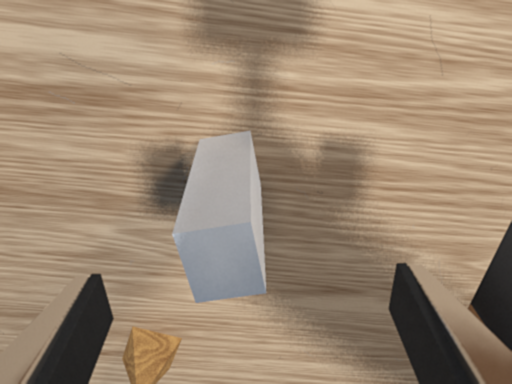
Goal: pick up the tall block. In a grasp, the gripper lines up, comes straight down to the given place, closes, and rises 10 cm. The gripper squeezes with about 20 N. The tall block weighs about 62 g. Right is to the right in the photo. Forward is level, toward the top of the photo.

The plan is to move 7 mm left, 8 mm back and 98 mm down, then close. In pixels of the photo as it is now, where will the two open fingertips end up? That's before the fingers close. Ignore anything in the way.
[163, 156] and [307, 151]

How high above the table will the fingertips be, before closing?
24 mm

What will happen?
It's held firmly, and lifts cleanly.
